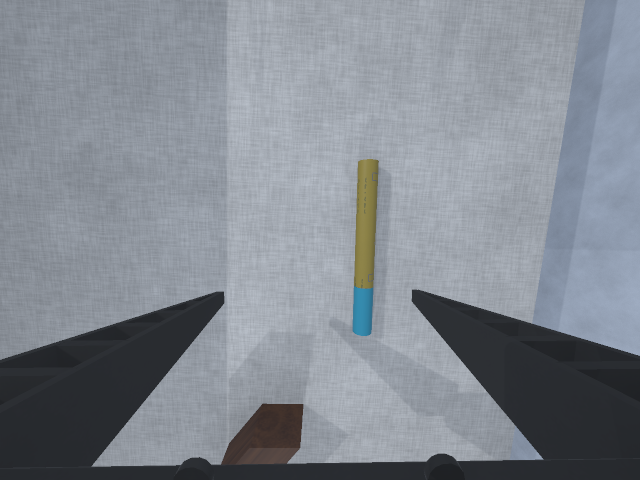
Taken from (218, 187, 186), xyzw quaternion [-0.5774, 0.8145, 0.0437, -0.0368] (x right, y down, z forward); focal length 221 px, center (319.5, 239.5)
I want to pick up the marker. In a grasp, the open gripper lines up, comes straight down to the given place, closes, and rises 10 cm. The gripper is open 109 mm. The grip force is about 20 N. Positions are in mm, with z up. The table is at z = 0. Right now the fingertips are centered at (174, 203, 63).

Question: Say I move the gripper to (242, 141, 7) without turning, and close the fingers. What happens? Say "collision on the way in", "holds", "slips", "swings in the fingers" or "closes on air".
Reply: holds

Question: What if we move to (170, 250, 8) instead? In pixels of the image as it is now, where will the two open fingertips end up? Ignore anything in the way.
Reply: (201, 295) and (331, 294)

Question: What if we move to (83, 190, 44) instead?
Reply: (301, 398) and (454, 397)
